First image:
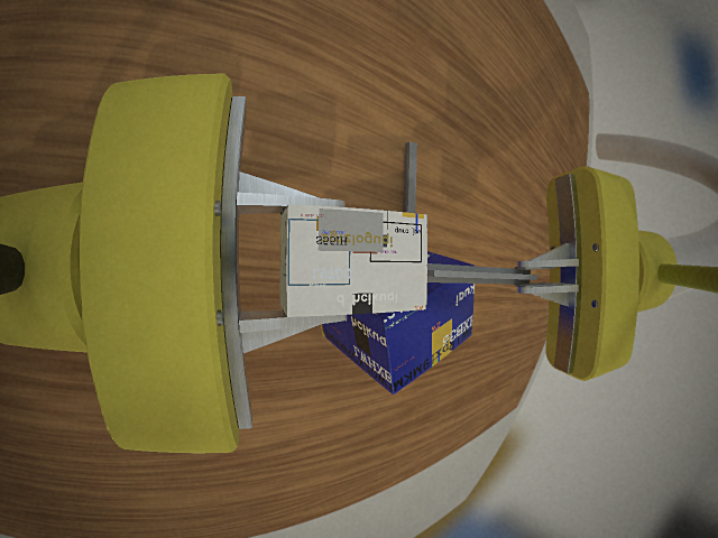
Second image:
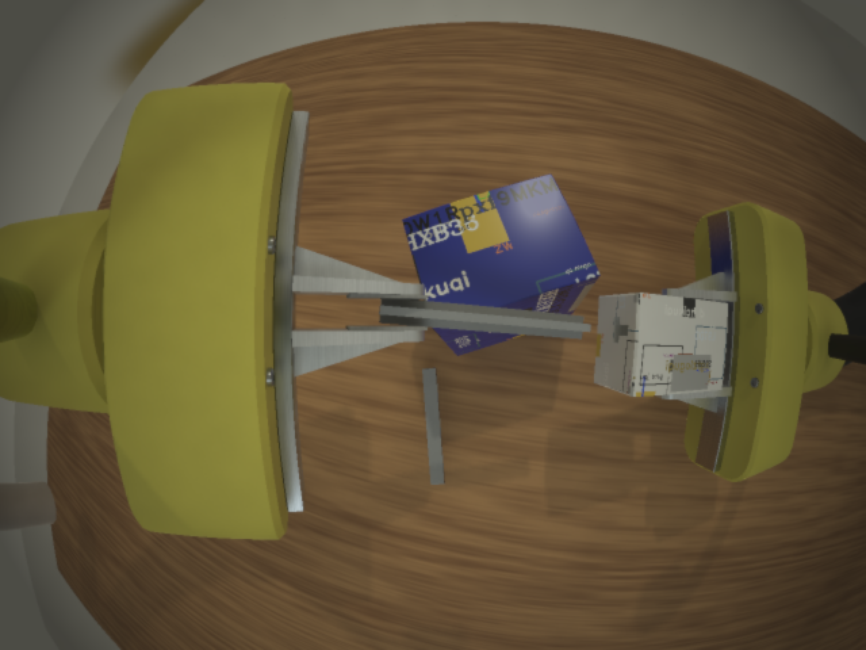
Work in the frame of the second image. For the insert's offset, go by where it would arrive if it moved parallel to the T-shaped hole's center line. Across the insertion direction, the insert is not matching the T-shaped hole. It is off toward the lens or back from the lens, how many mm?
Back from the lens, 6.9 mm.
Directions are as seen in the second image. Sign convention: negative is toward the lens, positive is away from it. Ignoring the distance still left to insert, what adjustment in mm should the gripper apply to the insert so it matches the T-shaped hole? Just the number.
-6.9
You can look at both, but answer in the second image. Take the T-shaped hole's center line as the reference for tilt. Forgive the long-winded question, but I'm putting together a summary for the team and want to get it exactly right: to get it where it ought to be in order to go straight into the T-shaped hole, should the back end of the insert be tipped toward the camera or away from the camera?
Away
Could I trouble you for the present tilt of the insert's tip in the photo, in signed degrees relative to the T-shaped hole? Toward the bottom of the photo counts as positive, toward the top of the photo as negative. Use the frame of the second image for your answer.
+2.2°
